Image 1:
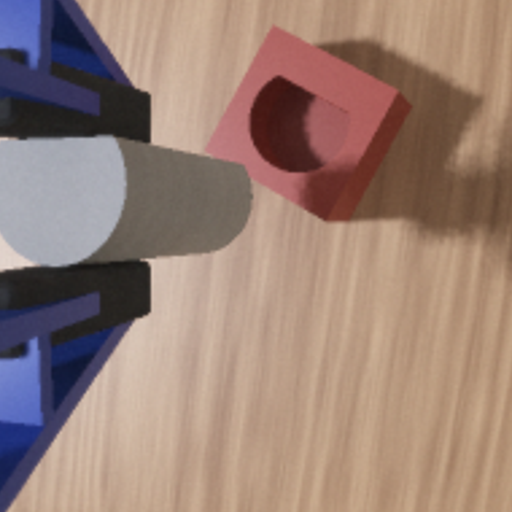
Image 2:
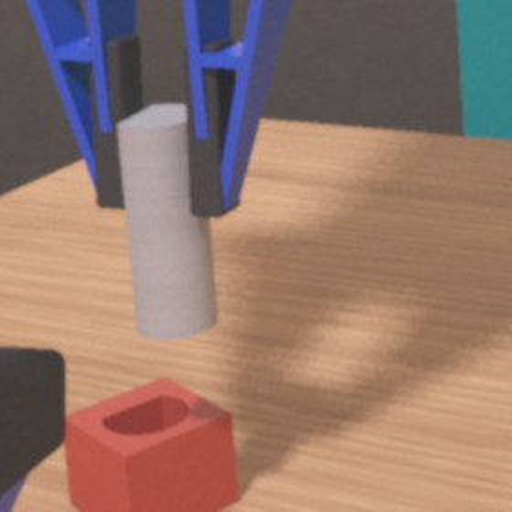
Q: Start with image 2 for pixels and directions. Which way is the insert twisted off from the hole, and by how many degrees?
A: Counterclockwise, 29°
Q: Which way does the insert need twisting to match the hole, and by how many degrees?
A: Clockwise, 29°
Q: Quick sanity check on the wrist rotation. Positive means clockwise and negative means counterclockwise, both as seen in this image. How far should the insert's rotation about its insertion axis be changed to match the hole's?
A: 29°
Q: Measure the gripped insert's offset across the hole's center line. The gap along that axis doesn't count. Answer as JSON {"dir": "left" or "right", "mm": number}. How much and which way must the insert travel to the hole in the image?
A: {"dir": "left", "mm": 7.0}
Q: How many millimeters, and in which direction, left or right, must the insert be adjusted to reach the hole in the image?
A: 7.0 mm, left
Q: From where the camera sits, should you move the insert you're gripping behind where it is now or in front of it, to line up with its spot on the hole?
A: Behind
